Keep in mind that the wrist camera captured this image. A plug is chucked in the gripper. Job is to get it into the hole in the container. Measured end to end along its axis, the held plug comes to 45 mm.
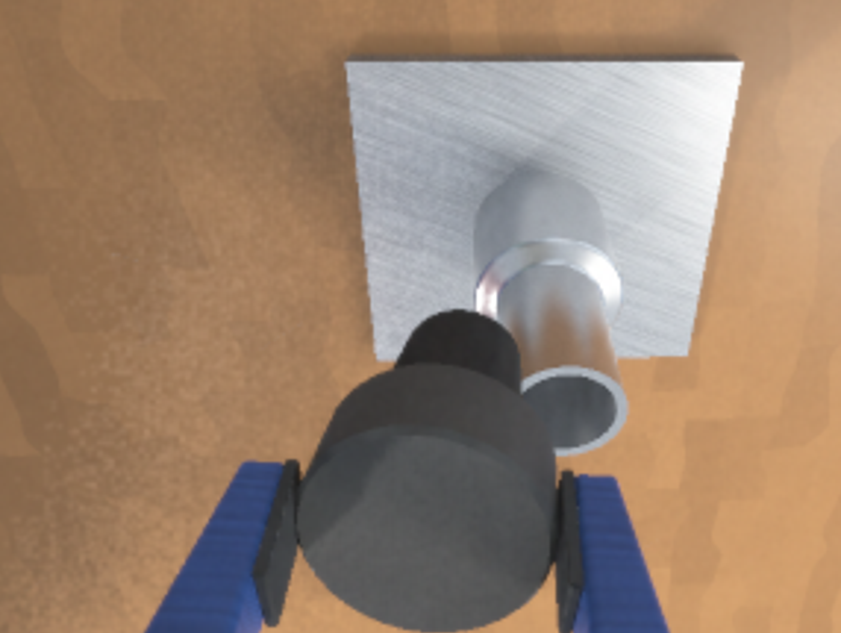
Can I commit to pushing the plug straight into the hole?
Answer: Not yet. Tilt the plug's back end 5.7 degrees right and 10.0 degrees away from the camera, pivoting on its tip. Move the plug 24.3 mm right and 48.1 mm away from the camera. Then slide it straight in.
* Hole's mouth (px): (564, 413)
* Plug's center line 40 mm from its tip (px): (428, 511)
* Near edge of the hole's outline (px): (563, 375)
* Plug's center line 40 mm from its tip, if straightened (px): (457, 540)
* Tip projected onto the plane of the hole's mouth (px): (464, 285)
